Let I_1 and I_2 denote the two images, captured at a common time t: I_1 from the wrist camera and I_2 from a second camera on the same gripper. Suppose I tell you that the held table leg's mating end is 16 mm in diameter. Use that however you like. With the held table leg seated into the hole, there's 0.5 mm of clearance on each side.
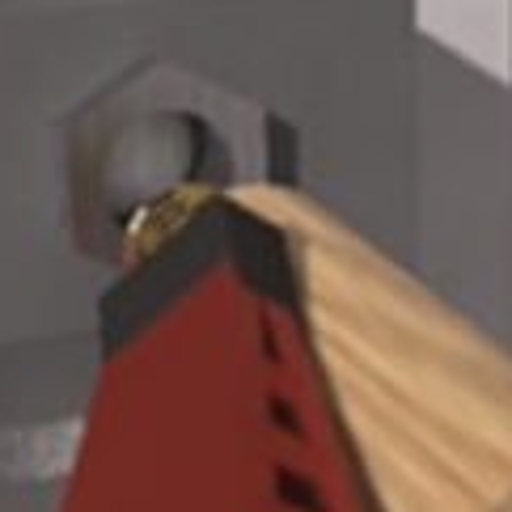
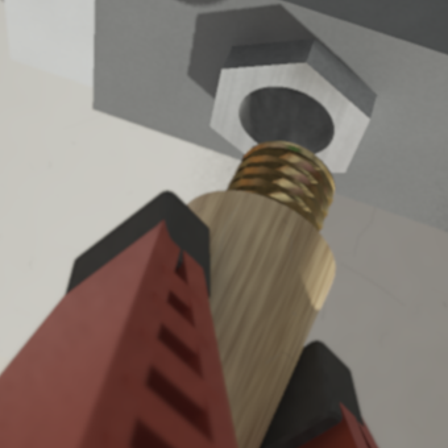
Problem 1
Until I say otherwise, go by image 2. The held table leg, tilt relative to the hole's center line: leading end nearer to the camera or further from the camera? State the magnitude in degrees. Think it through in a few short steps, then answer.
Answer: Leading end at [288, 176]
20 mm back along its center line: [244, 272]
If it were straight, that would be at [252, 280]
The difference has a component of 4.6 px nearer to the camera
At about 3.57 px/mm, that's 4.6 / 3.57 = 1.3 mm
Its tail end leans asin(1.3 / 20) = 4° that way, so its leading end points further from the camera
So: Further, 4°
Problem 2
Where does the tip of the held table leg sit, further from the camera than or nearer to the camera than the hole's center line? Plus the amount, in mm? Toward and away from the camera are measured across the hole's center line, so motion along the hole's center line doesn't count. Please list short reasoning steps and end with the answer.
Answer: Image 2: leading end at [288, 176], hole at [285, 123]
Image 1: leading end at [185, 247], hole at [169, 178]
Let g be the gap along the axis, d the offset away from image 2's camera, and s the offset to the right in image 2
s ≈ 3.2 mm
In image 2 it looks 7.7 mm out along the axis: 0.75 g + 0.67 d - 0.01 s = 7.7
In image 1 it looks 5.9 mm out along the axis: 0.39 g - 0.6 d - 0.7 s = 5.9
Solving: g = 14.2 mm, d = -4.3 mm
So: Nearer, 4.3 mm
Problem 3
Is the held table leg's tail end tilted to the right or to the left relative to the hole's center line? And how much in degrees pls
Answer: Left, 4°
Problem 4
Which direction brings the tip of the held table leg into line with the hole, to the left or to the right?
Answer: Left
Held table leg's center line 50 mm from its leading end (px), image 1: [425, 442]
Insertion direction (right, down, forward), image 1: [-0.20, -0.37, 0.91]
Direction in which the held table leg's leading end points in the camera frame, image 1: [-0.28, -0.41, 0.87]
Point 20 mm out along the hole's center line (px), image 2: [253, 212]
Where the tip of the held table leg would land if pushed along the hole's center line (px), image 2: [309, 112]
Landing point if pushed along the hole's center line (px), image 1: [146, 215]
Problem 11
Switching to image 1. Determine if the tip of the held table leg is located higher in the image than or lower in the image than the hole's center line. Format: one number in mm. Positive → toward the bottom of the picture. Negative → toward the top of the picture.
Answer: 4.6
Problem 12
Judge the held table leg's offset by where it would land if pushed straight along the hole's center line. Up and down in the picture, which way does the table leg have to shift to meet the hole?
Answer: Up
